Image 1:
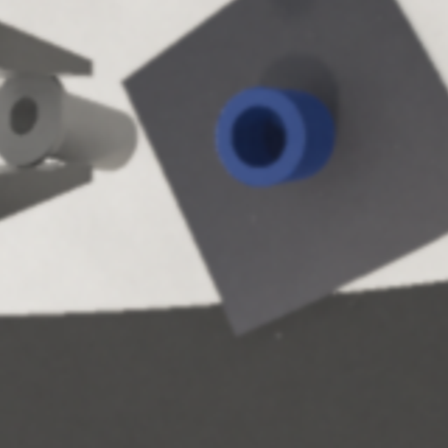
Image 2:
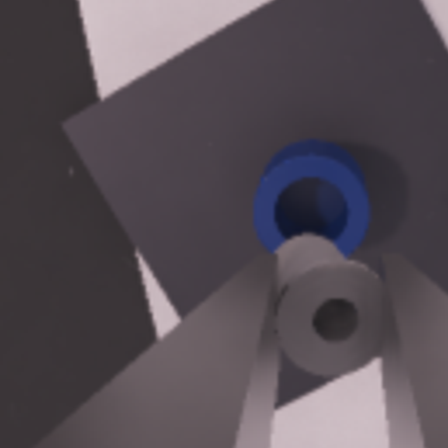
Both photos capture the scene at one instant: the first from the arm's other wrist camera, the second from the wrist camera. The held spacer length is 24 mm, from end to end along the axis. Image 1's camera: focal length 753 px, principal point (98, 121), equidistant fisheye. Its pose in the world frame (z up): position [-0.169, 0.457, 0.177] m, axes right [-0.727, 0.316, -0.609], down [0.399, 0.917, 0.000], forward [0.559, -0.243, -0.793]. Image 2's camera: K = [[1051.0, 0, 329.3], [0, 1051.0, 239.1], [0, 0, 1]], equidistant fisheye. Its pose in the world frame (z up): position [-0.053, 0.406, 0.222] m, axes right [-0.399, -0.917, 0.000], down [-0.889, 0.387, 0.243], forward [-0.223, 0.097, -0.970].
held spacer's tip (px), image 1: (111, 140)
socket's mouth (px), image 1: (258, 136)
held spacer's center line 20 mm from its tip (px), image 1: (39, 120)
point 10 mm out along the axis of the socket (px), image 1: (239, 137)
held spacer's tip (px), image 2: (306, 272)
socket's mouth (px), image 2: (311, 213)
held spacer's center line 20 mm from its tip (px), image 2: (330, 311)
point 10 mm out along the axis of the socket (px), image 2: (310, 224)
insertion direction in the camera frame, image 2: [0.00, -0.24, 0.97]
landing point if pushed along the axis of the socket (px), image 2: (312, 198)
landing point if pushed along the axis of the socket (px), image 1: (246, 135)
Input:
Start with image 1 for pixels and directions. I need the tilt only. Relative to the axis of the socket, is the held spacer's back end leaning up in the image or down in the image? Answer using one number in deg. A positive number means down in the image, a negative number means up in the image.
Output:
-11
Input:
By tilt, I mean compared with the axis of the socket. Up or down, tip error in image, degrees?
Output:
Down 11°
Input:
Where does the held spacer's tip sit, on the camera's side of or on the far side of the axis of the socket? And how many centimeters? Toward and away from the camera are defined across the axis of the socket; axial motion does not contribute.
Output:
far side, 0.32 cm
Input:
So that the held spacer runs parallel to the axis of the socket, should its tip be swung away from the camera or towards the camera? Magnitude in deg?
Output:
towards, 1 deg
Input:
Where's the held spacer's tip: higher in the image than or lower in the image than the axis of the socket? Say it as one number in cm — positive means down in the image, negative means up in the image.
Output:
-0.04
